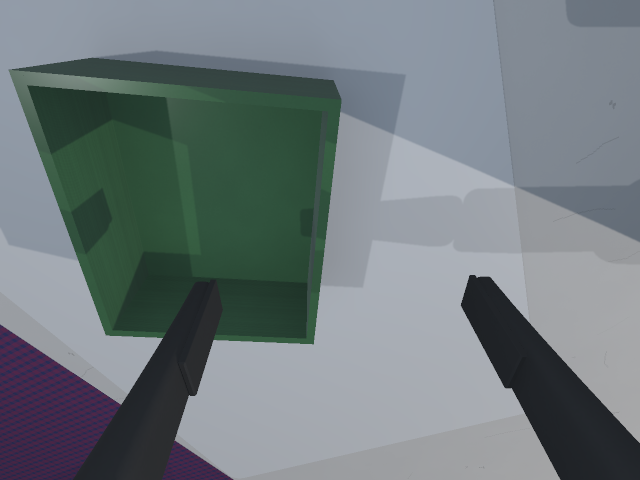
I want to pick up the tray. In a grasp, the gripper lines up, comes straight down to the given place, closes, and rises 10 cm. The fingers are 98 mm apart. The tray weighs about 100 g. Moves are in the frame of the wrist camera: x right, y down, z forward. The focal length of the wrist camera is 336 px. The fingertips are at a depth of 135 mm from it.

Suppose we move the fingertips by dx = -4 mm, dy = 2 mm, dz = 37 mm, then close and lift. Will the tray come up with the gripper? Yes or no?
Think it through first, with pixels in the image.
Open fingertips: (234, 286) and (425, 282)
Their height above the table: 31 mm
Way in: clear.
The fingers overlap it by 16 mm from their tips.
Width at the pads: 4 mm
Once gripped, the pads press on it head-on.
Weight: about 100 g
Center of mass: (216, 208), 59 mm horizontally from the middle of where it's gripped
The pads can hold that.
Answer: Yes

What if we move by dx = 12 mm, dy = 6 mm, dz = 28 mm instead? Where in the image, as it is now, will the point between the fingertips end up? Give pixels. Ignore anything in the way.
(364, 295)

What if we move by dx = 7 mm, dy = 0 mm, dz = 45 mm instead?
(350, 279)

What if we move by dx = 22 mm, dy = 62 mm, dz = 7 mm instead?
(393, 437)

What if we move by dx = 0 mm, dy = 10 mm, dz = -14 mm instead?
(345, 325)

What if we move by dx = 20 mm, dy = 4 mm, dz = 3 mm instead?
(391, 300)
